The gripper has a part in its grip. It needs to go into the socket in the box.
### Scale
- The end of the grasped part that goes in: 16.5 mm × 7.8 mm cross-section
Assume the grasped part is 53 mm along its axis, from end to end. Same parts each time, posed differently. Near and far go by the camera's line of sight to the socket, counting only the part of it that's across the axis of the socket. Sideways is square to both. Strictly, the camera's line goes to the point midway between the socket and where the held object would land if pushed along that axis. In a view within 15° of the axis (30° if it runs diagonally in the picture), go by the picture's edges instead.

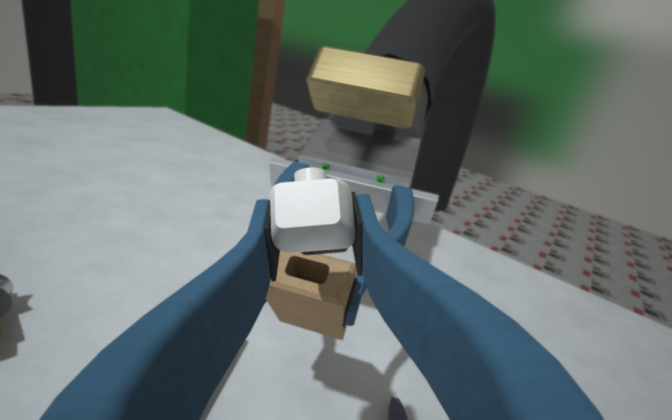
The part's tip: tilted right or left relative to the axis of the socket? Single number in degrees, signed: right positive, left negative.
4
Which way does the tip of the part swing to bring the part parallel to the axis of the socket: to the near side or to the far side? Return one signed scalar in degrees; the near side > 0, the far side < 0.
14
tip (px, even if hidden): x=324, y=244
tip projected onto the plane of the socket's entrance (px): x=326, y=267

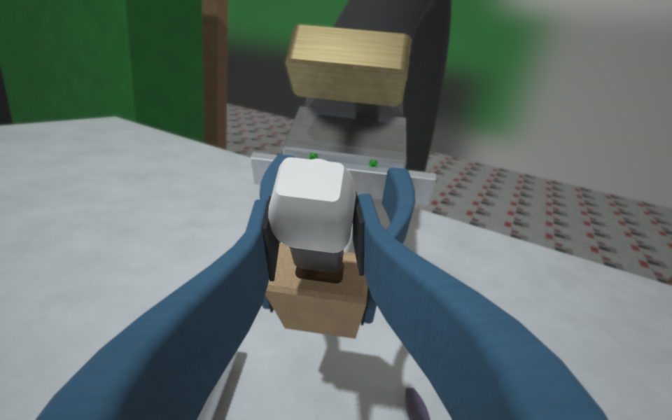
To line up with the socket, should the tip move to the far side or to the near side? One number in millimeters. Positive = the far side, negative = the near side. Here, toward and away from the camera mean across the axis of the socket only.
0.1
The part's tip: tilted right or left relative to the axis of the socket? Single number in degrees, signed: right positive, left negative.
0
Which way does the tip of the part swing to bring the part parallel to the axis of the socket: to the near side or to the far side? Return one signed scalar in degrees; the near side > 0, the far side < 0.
0
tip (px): x=319, y=262
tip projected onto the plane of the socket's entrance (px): x=319, y=269

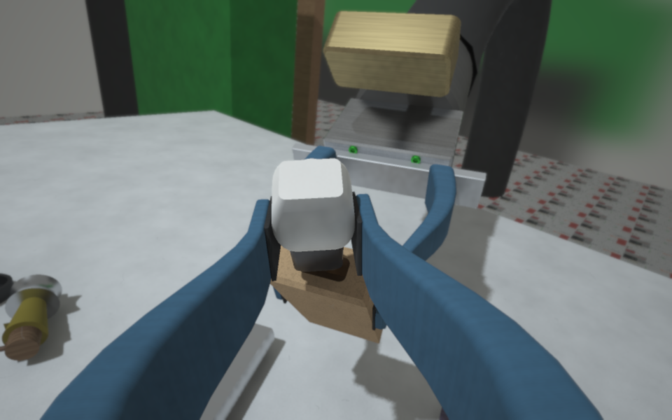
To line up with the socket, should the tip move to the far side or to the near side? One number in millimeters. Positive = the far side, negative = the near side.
-1.3
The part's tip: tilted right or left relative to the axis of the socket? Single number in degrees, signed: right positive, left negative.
-8
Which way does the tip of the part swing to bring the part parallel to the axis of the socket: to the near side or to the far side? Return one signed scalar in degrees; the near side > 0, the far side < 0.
5
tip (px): x=318, y=262
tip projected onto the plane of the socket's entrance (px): x=319, y=263
